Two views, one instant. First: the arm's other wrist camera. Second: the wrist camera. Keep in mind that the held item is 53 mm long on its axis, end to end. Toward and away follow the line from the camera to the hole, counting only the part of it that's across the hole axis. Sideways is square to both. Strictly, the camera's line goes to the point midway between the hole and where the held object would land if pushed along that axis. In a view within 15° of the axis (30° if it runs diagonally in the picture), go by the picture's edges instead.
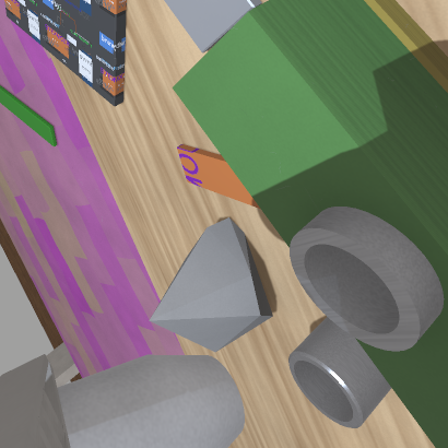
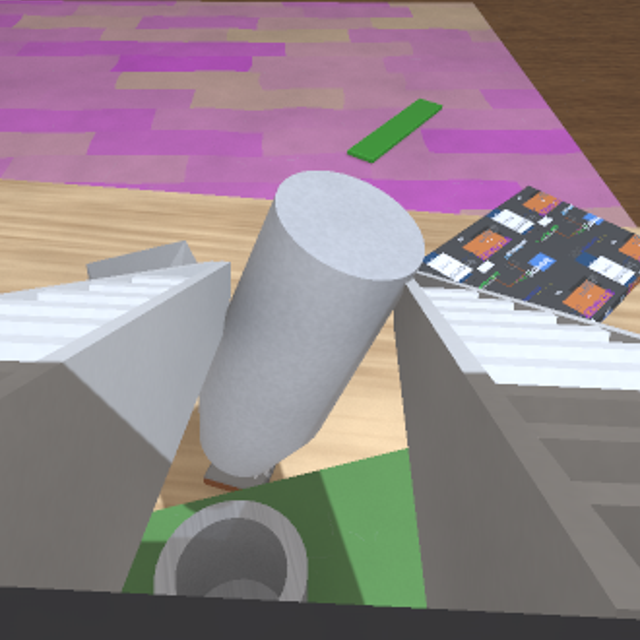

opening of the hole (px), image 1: (348, 288)
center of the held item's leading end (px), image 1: (218, 394)
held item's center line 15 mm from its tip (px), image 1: (158, 420)
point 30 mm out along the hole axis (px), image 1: (268, 368)
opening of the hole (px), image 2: (231, 570)
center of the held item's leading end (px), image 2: (240, 437)
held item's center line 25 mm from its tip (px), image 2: (286, 348)
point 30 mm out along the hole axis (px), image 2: (223, 484)
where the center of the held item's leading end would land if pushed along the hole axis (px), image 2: (250, 570)
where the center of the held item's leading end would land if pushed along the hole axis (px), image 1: (340, 273)

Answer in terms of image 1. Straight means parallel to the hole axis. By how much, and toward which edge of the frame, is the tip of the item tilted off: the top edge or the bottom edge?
15° toward the bottom edge

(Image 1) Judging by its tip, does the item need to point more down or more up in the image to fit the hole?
up

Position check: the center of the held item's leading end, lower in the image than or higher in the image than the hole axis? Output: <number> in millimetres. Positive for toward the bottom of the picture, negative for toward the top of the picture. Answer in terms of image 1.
-3
